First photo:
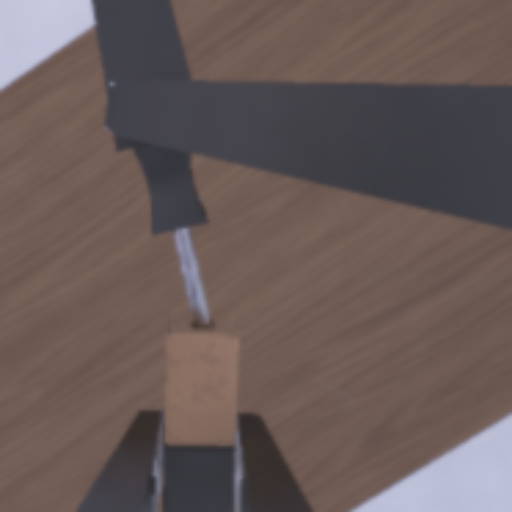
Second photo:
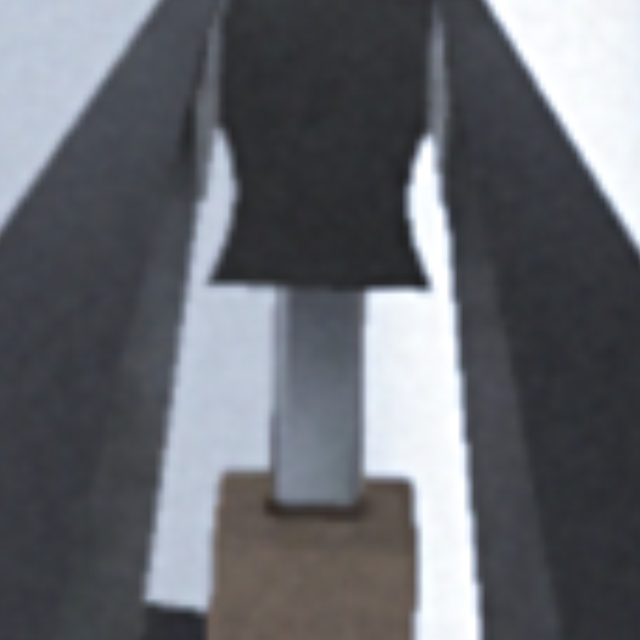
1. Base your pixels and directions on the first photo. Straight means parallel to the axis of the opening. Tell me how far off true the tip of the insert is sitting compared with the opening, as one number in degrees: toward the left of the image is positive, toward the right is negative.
-14°
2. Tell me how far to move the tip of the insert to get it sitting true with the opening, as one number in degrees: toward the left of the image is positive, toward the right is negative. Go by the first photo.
14°
